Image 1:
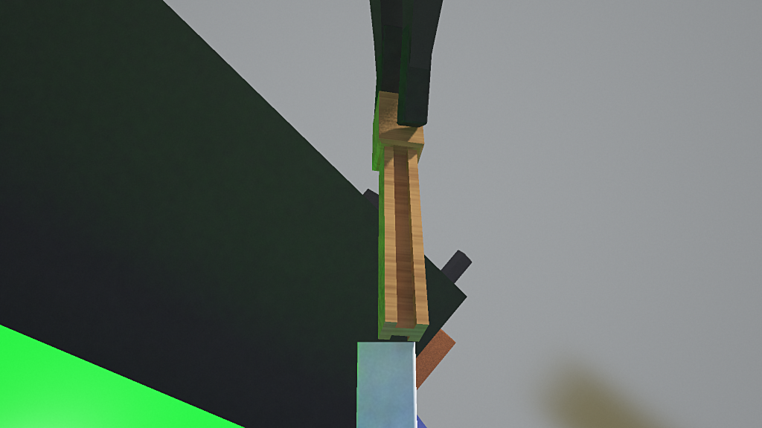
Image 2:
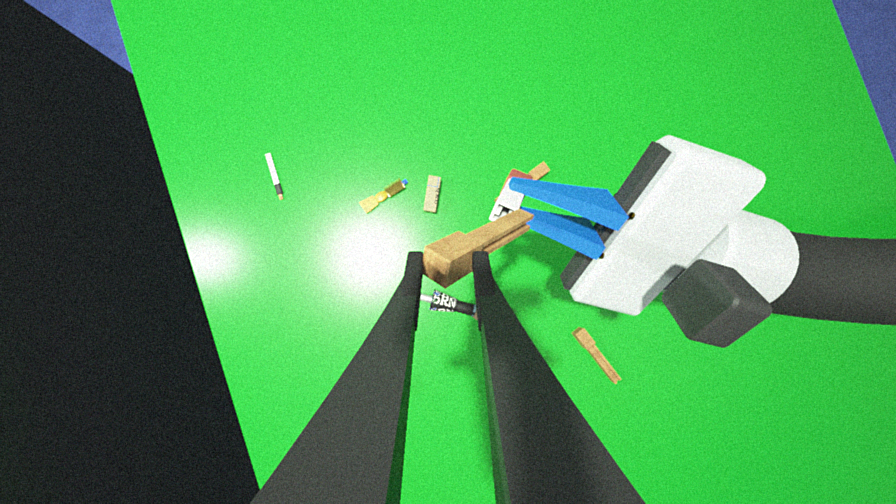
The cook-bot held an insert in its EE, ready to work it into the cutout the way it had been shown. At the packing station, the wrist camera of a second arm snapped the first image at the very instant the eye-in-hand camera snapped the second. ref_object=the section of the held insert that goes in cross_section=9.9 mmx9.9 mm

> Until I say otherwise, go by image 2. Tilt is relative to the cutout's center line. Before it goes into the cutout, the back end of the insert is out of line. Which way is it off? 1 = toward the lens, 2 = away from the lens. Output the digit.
1

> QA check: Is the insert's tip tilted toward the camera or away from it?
The tip is tilted 2° away from the camera.

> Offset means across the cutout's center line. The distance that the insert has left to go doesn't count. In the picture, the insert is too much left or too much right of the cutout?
Too much right

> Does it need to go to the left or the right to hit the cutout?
left

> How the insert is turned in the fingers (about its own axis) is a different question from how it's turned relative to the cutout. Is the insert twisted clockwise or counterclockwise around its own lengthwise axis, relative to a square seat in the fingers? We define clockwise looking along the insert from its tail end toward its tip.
Clockwise

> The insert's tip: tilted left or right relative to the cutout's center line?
Right

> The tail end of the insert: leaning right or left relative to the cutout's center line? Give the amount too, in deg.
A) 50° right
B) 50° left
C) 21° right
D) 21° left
D

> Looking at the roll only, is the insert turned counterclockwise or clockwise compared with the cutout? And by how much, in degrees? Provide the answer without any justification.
9° counterclockwise

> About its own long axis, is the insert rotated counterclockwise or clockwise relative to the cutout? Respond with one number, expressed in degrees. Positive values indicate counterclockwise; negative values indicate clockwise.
9
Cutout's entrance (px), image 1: (386, 342)
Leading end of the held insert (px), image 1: (402, 332)
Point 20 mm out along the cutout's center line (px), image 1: (385, 264)
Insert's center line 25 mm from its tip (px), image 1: (399, 241)
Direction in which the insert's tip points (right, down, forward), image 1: [0.00, 0.79, -0.62]
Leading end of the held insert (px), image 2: (524, 219)
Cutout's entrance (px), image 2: (503, 214)
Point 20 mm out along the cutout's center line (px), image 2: (496, 229)
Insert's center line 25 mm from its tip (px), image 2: (502, 231)
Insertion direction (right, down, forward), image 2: [0.33, -0.51, 0.80]
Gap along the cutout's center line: 2.1 mm
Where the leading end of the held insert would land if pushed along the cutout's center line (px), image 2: (524, 217)
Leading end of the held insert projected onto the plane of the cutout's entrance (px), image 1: (402, 341)
